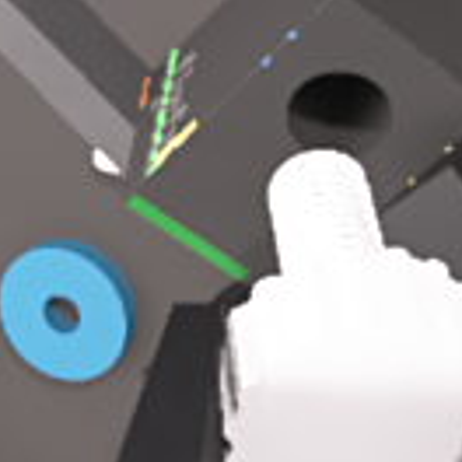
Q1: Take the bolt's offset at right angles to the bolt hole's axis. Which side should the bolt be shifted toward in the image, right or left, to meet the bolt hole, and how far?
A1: Right, 1.9 mm
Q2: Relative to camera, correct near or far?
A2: Near
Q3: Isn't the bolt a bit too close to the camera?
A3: No
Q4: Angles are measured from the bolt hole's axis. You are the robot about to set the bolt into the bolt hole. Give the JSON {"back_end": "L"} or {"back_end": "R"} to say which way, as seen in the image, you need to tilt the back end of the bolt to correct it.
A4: {"back_end": "L"}
